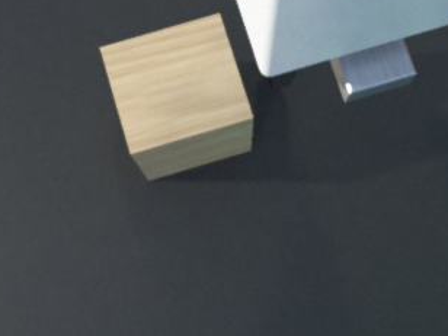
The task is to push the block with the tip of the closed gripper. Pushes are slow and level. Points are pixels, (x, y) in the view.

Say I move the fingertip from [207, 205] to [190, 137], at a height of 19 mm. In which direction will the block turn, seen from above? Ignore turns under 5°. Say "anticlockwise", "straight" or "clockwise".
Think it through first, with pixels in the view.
In the view, it goes mostly up.
The center of mass is at [181, 103].
The push's line passes through the center of mass.
Pushing up, through the center of mass, slides it with almost no turn.
Answer: straight
